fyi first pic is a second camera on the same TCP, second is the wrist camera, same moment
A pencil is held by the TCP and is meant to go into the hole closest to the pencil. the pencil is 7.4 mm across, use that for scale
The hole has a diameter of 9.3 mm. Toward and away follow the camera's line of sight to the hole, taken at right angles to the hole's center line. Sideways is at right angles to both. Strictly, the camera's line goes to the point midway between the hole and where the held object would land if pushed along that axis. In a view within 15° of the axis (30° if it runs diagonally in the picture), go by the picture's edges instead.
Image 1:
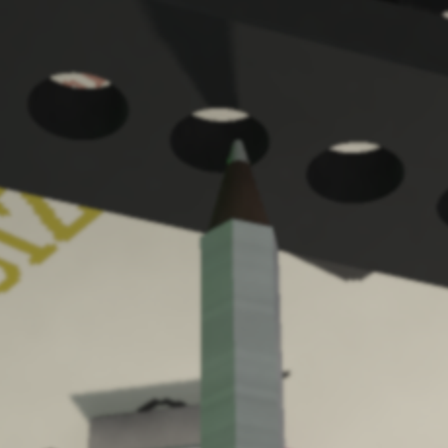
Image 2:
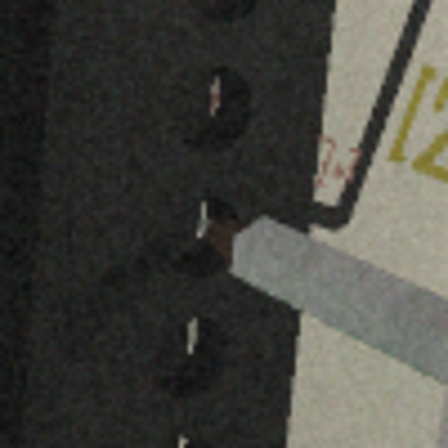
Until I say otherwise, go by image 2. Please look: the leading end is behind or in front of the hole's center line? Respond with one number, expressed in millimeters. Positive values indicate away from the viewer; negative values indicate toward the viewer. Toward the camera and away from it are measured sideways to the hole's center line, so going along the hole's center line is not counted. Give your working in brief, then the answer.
Image 2: leading end at [199, 223], hole at [202, 236]
Image 1: leading end at [237, 143], hole at [219, 141]
Let g be the gap along the axis, d the offset away from image 2's camera, and s the offset downward in image 2
s ≈ -1.1 mm
In image 2 it looks -0.9 mm out along the axis: 0.61 g + 0.79 d = -0.9
In image 1 it looks 1.7 mm across the axis (right is positive): -0.7 d - 0.72 s = 1.7
Solving: g = 0.2 mm, d = -1.3 mm
=> -1.3
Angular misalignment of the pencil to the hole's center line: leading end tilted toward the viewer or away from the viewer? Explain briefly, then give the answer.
Leading end at [199, 223]
30 mm back along its center line: [371, 305]
If it were straight, that would be at [381, 312]
The difference has a component of 11.5 px toward the viewer
At about 7.94 px/mm, that's 11.5 / 7.94 = 1.4 mm
Its rear end leans asin(1.4 / 30) = 3° that way, so its leading end points away from the viewer
=> away
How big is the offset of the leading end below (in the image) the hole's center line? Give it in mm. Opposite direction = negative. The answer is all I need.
-1.1
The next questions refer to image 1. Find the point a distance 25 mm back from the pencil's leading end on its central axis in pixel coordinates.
[241, 372]
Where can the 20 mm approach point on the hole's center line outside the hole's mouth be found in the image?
[212, 325]
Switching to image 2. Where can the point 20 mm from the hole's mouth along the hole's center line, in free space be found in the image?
[317, 294]
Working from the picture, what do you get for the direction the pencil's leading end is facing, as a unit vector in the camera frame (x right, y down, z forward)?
[-0.61, -0.22, 0.76]
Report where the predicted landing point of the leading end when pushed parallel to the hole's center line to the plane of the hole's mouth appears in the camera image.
[199, 223]
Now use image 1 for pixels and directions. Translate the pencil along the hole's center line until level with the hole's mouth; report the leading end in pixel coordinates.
[237, 141]
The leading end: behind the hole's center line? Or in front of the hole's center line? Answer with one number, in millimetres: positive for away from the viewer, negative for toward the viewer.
-0.1
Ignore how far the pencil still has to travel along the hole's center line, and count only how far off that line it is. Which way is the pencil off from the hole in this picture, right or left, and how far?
Right, 1.7 mm
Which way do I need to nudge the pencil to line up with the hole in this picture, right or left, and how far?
Left, 1.7 mm
